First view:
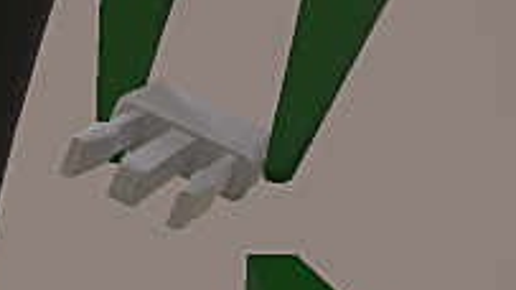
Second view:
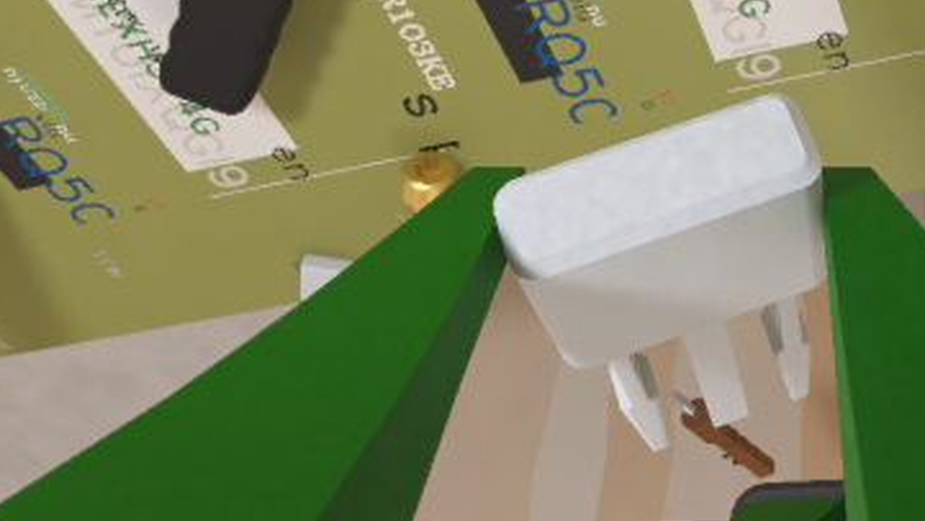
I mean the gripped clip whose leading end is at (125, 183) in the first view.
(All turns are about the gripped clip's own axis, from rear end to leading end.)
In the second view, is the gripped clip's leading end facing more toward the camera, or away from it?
away
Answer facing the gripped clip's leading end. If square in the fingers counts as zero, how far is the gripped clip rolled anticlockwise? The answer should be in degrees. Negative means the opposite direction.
-20
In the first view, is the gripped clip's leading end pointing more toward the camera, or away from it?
toward
